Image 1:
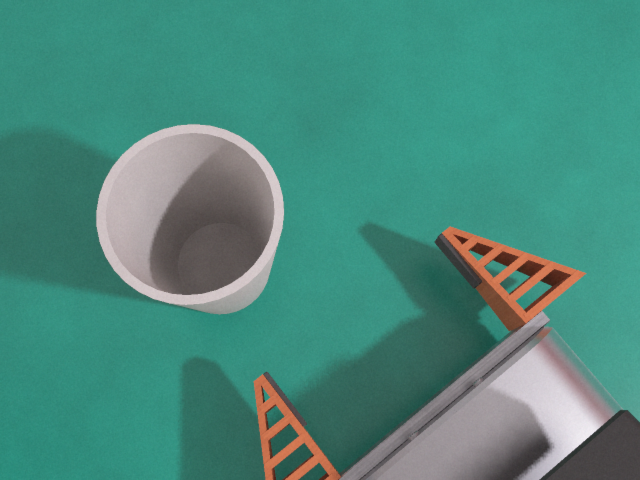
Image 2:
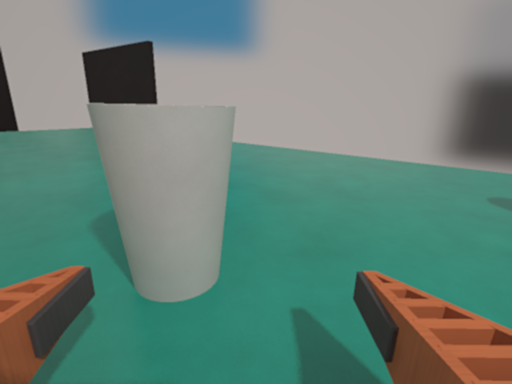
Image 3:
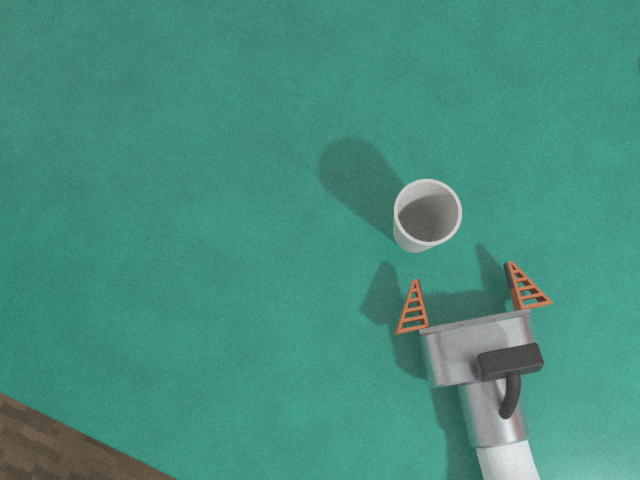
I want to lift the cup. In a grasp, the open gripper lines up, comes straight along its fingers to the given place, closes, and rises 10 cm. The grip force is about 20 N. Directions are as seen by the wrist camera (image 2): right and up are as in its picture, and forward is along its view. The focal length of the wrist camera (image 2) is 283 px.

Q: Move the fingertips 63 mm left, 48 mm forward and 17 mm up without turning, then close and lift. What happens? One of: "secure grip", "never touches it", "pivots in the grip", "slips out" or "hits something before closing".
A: hits something before closing

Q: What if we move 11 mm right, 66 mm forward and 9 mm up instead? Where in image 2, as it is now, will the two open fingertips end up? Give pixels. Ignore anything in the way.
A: (175, 230) and (334, 233)

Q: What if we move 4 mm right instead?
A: (106, 280) and (366, 284)

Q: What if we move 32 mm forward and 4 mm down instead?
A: (132, 268) and (331, 272)
